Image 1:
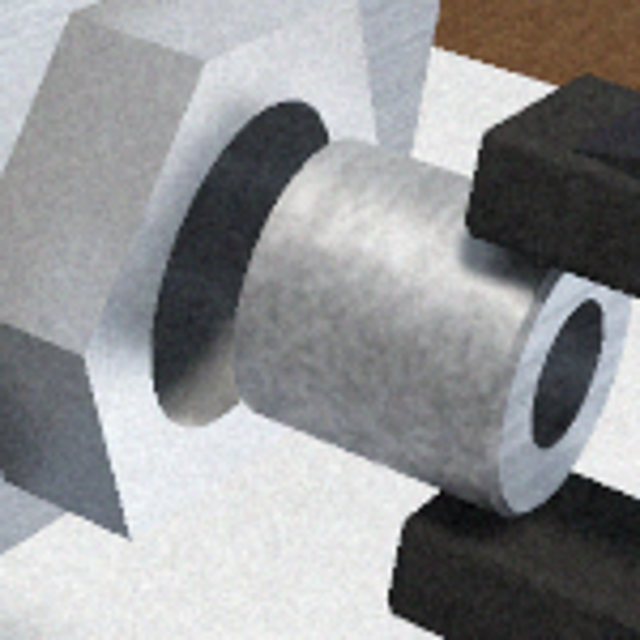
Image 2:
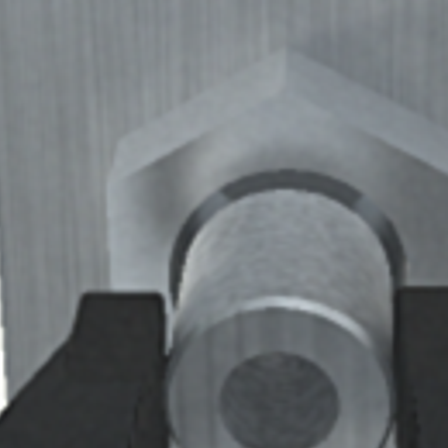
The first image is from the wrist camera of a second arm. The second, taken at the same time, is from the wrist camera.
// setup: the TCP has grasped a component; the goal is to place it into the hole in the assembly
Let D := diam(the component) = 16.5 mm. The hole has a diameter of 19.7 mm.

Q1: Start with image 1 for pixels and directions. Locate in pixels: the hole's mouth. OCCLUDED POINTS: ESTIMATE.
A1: (245, 265)
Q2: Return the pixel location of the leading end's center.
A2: (310, 277)
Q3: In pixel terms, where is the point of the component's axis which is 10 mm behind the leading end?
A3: (471, 337)
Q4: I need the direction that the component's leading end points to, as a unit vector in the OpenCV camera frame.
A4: [-0.78, -0.27, 0.57]
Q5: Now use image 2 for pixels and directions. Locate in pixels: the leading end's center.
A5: (287, 284)
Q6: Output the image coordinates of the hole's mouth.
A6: (288, 279)
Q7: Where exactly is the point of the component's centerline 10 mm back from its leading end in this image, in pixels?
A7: (282, 358)
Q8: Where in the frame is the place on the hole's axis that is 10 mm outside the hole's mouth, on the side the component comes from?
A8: (285, 349)
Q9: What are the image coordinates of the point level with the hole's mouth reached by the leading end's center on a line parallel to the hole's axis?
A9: (287, 262)
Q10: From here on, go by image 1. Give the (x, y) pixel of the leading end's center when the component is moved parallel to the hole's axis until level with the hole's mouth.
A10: (259, 257)
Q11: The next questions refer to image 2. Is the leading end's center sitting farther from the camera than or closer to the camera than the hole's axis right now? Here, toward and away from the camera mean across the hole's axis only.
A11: closer
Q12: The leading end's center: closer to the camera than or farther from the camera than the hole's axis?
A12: closer
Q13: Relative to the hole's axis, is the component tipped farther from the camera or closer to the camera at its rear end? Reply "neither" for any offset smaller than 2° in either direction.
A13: neither
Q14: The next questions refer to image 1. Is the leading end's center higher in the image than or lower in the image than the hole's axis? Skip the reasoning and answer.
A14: higher
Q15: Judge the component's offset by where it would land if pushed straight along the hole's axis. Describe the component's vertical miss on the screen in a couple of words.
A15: Too far up
